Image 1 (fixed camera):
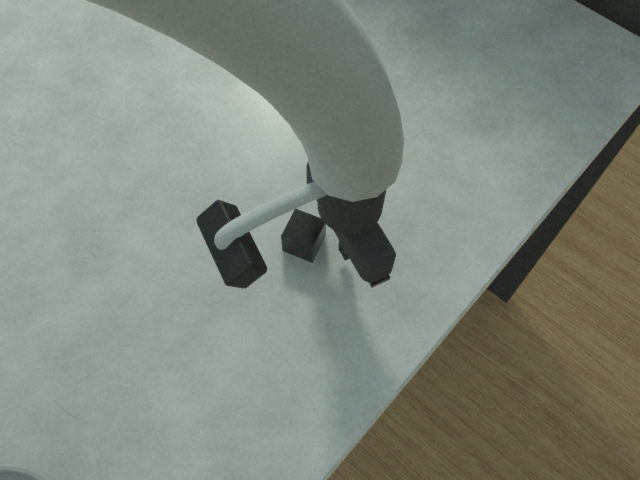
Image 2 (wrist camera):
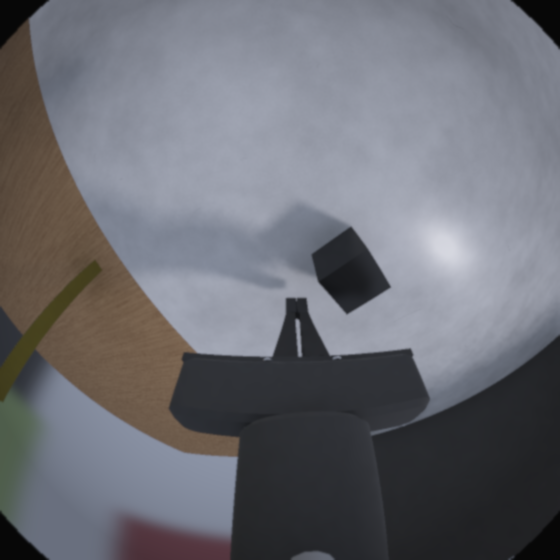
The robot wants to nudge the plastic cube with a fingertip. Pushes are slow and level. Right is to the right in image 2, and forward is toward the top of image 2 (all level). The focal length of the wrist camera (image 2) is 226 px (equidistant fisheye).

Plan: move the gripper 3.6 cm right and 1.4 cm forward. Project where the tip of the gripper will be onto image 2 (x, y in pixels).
(348, 285)

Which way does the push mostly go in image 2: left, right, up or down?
right

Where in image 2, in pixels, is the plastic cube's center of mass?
(349, 269)

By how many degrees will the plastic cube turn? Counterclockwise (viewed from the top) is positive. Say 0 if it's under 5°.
35
